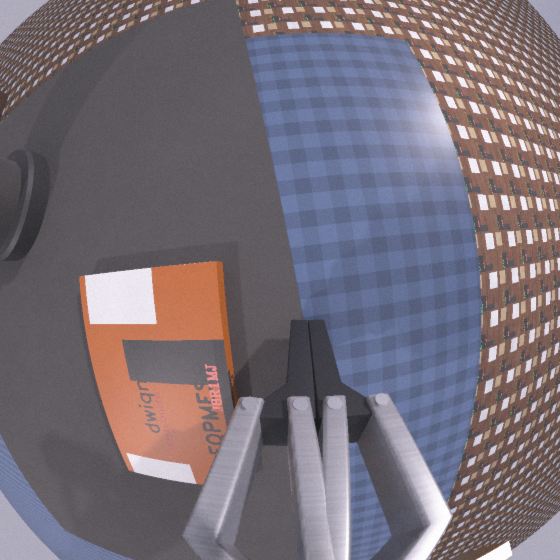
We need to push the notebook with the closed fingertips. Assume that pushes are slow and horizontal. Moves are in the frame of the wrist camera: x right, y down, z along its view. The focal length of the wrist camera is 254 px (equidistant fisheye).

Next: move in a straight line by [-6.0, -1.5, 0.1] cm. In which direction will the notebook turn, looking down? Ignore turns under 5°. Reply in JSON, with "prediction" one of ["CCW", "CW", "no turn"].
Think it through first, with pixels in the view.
The push goes from [306, 337] to [180, 304].
In the view, it goes mostly left.
The center of mass is at [159, 390].
The push's line passes above the center of mass.
Pushing left, above the center of mass, turns it counterclockwise.
Answer: {"prediction": "CCW"}

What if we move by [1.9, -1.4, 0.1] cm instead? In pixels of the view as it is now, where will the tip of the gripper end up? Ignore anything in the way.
[346, 306]
